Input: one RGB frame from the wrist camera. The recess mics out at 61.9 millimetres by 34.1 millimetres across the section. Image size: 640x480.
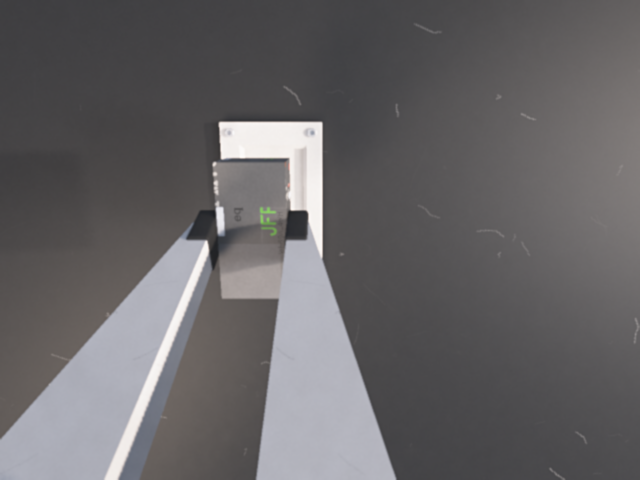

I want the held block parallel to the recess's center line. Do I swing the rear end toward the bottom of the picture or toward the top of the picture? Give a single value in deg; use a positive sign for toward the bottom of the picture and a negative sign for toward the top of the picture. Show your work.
Leading end at (260, 219)
20 mm back along its center line: (253, 230)
If it were straight, that would be at (253, 230)
The difference has a component of 0.0 px toward the bottom of the picture
At about 2.42 px/mm, that's 0.0 / 2.42 = 0.0 mm
Its rear end leans asin(0.0 / 20) = 0° that way
Answer: 0
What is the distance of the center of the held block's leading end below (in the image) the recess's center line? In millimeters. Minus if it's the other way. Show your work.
Leading end at (260, 219), recess at (274, 202)
Gap along the axis ≈ 57.2 mm
Pushed straight in, it lands at (274, 197)
Its miss has a component of 5.1 px toward the top of the picture
Scale that way ≈ 1.69 px/mm
Offset = 5.1 / 1.69 = 3.0 mm
Answer: -3.0
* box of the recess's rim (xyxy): [243, 148, 304, 252]
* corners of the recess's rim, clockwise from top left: (243, 148), (303, 148), (304, 252), (248, 252)
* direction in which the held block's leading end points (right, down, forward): [0.00, -0.26, 0.97]
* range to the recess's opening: 23.9 cm
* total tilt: 0°
